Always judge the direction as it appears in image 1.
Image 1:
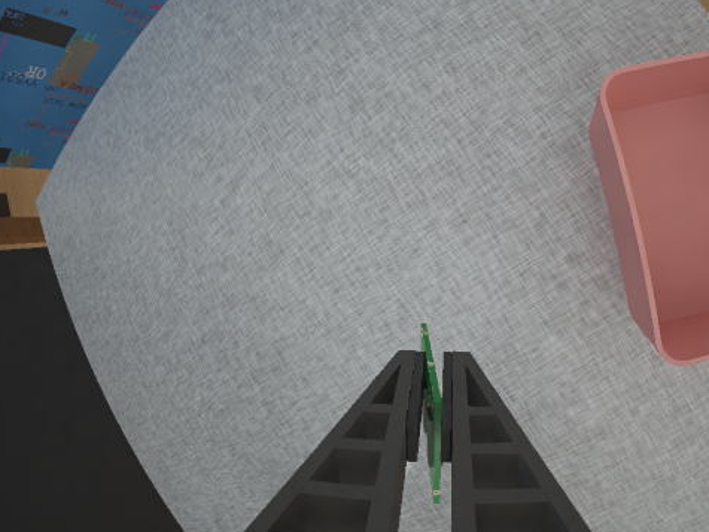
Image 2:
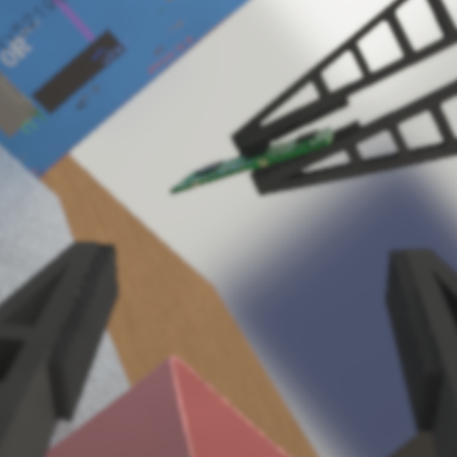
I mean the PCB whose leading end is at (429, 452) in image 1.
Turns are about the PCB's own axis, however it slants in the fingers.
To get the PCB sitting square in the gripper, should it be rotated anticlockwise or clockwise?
clockwise
